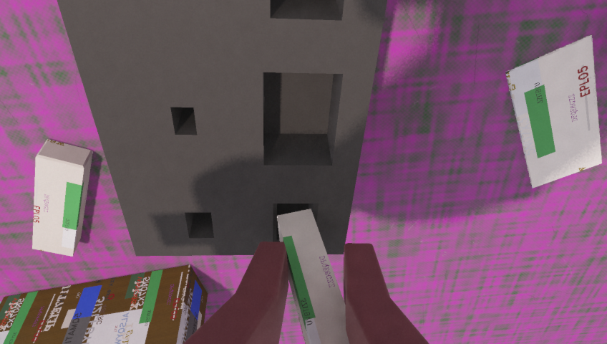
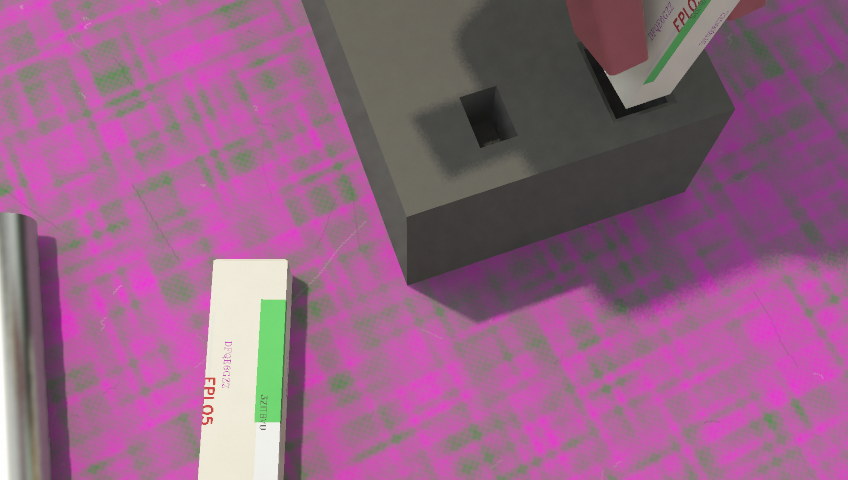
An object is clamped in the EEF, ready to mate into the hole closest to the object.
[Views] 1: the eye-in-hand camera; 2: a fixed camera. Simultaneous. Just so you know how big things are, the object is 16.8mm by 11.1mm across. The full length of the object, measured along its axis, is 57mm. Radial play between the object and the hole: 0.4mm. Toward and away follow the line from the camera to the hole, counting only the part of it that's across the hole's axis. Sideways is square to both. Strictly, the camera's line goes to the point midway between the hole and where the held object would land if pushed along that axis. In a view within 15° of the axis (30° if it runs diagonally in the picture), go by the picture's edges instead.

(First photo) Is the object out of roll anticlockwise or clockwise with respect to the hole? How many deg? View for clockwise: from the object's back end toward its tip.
anticlockwise, 5°
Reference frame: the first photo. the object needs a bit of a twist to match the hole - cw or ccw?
cw
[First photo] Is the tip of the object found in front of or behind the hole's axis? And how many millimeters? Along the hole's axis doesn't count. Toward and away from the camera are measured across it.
behind, 0.1 mm
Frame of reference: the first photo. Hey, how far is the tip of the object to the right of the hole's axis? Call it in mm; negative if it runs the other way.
0.0
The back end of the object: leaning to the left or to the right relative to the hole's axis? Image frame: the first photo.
right
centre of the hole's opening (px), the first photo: (294, 225)
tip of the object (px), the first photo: (294, 228)
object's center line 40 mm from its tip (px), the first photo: (328, 339)
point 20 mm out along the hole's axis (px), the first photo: (297, 275)
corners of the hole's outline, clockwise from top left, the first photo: (277, 206), (314, 206), (310, 242), (276, 242)
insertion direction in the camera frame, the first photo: [-0.05, -0.65, 0.76]
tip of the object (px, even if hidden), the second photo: (627, 70)
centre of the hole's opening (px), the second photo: (626, 72)
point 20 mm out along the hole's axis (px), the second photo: (645, 21)
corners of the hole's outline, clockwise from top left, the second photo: (584, 46), (635, 30), (669, 99), (617, 116)
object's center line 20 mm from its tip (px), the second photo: (664, 13)
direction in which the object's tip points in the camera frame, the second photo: [-0.19, 0.40, 0.89]
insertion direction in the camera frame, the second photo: [-0.02, 0.35, 0.94]
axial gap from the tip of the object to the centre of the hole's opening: 1.2 mm
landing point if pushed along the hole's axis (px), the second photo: (626, 72)
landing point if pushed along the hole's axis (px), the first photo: (294, 225)
